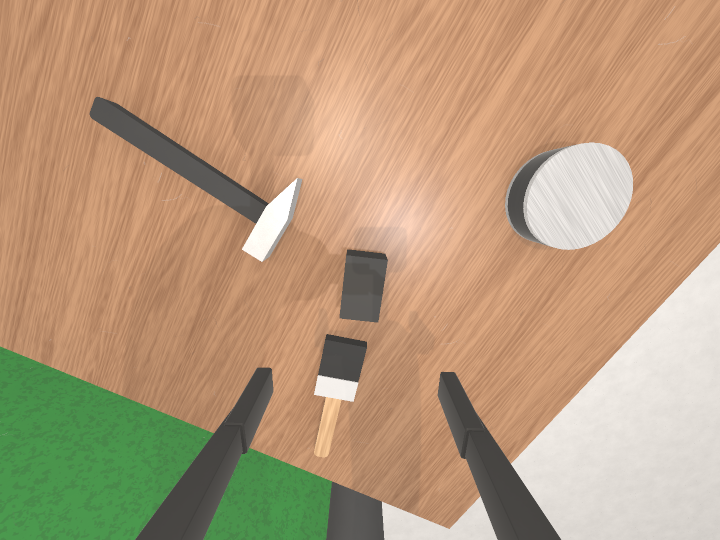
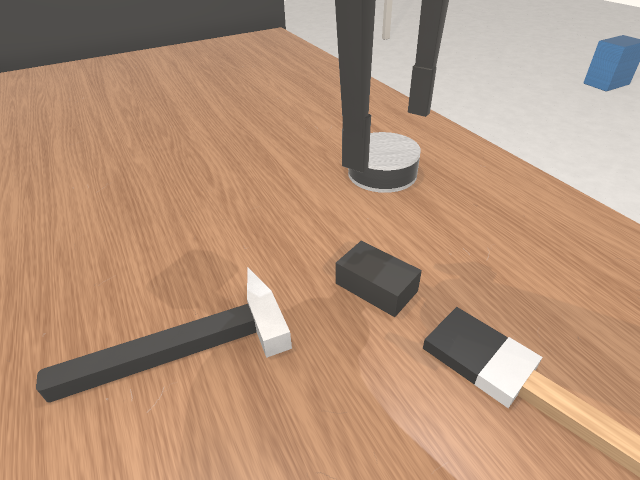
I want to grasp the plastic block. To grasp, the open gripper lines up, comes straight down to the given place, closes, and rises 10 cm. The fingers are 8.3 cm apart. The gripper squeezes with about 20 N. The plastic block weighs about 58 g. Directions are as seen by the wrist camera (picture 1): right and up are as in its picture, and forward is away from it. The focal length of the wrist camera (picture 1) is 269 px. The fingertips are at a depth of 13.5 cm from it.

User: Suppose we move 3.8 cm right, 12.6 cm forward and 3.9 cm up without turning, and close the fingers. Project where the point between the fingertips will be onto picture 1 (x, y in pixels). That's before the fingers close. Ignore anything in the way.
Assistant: [397, 288]

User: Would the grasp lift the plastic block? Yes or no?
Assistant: No

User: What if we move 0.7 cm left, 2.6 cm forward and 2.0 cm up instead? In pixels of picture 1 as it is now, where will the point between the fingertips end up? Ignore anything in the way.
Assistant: [344, 331]

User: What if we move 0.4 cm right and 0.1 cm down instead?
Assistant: [363, 384]

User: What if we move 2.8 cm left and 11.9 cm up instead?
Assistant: [299, 143]

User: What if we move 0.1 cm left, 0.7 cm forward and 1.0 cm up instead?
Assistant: [354, 357]
